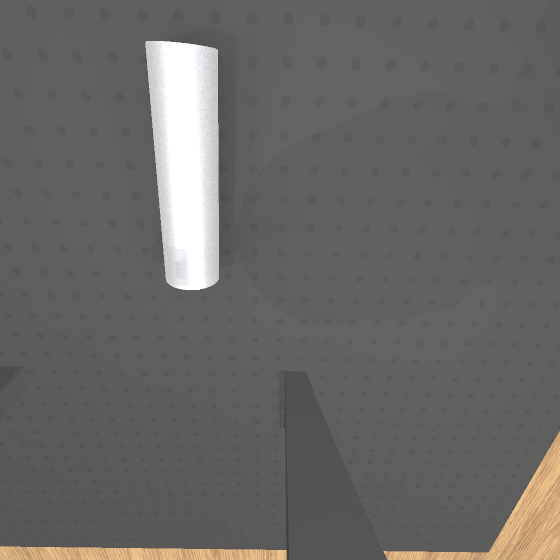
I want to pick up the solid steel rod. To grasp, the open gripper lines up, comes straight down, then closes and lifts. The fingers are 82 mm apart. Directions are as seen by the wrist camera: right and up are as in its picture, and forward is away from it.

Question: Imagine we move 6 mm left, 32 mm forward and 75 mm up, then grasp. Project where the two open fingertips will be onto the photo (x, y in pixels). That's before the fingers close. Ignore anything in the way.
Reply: (70, 174) and (266, 179)

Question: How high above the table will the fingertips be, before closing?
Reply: 13 mm

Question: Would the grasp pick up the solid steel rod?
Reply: Yes.

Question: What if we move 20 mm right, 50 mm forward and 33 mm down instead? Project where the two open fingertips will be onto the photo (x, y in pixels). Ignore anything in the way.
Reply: (148, 416) and (321, 418)

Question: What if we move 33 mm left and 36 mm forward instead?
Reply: (13, 351) and (204, 355)

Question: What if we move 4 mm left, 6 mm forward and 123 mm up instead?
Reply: (31, 11) and (269, 18)
